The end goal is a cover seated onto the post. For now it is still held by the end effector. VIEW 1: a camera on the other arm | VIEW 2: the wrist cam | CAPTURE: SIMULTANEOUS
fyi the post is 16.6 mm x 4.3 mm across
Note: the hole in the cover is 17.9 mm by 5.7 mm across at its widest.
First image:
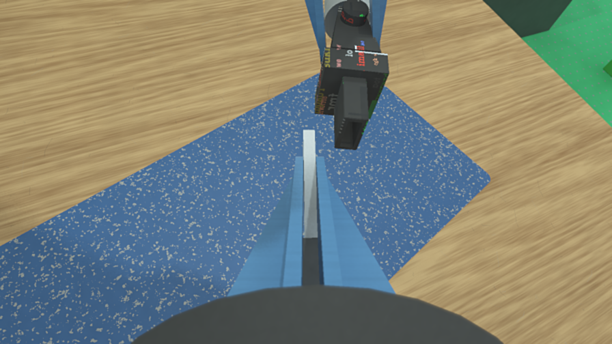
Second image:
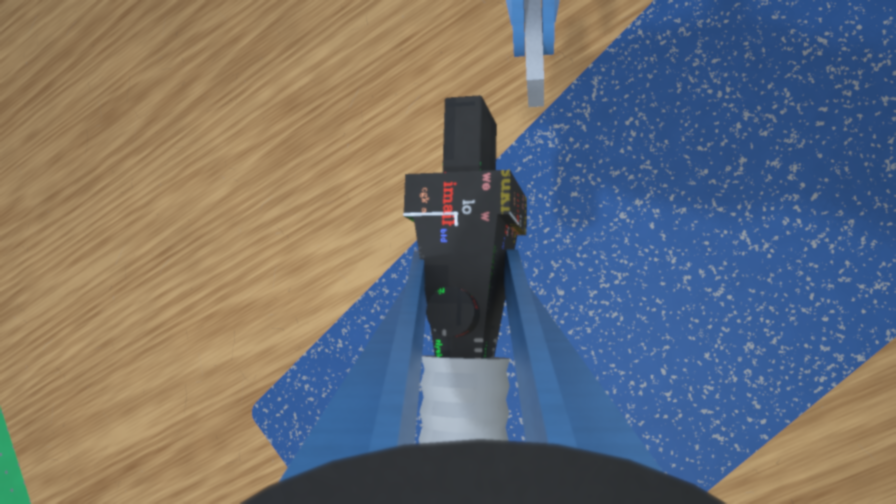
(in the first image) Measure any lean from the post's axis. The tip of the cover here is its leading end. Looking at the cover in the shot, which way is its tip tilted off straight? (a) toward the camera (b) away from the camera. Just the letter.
a
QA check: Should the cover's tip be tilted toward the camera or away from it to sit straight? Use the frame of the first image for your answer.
The tip should be tilted 3° away from the camera.
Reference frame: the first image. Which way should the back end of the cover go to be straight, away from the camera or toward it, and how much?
Toward the camera, 3 degrees.
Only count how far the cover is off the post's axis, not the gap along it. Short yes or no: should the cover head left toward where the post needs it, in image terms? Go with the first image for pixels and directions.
Yes
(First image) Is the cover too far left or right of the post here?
right
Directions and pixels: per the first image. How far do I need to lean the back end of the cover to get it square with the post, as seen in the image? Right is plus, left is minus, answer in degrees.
-2°
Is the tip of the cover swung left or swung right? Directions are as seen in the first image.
It's swung left.
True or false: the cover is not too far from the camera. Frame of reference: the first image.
False
